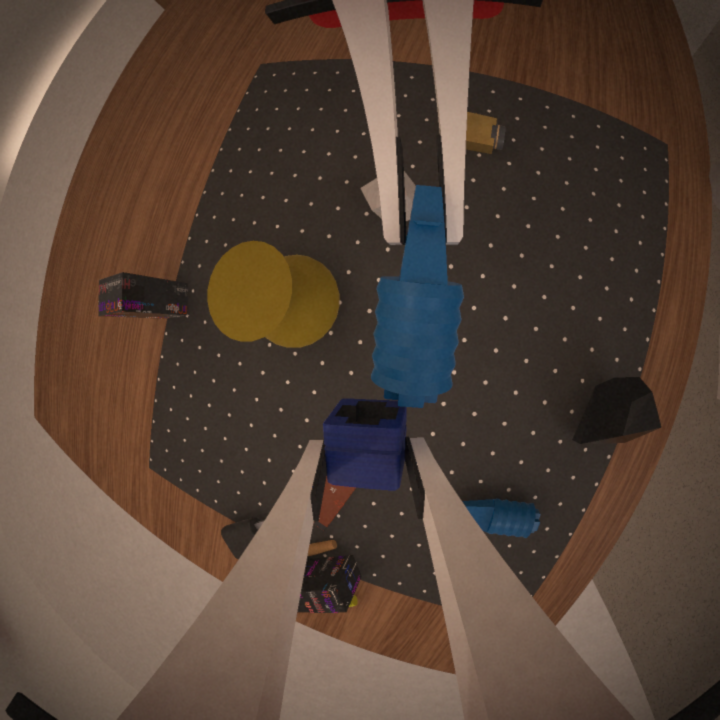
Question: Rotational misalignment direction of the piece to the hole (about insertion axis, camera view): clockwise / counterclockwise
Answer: counterclockwise
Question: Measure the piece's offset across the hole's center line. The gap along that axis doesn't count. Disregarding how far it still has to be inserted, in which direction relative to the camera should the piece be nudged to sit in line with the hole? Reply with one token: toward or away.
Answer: toward
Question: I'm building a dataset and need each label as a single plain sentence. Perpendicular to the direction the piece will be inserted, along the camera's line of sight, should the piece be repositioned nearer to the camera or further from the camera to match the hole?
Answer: It should be repositioned nearer to the camera.
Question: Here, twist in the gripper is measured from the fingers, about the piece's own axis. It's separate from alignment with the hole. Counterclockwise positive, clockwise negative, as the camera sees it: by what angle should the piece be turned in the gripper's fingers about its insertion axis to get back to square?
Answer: -5°
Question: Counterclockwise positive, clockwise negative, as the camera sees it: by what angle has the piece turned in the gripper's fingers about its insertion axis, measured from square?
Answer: 5°
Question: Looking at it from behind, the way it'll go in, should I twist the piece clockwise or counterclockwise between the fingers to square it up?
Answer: clockwise
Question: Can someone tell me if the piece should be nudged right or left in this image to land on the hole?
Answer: It should be nudged left.
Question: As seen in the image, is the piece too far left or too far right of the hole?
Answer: Too far right
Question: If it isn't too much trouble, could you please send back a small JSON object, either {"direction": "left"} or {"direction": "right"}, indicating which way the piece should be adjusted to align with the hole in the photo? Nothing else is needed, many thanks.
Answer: {"direction": "left"}
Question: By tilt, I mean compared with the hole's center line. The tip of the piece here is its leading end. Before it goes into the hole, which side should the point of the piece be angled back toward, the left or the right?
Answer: It should be angled back toward the right.
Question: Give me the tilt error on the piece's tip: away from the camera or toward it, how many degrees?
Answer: Away from the camera, 4°
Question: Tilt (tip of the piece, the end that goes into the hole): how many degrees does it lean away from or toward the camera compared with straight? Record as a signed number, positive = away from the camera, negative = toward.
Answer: 4°
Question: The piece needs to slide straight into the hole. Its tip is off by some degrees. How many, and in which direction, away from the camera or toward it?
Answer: 4 degrees, away from the camera.
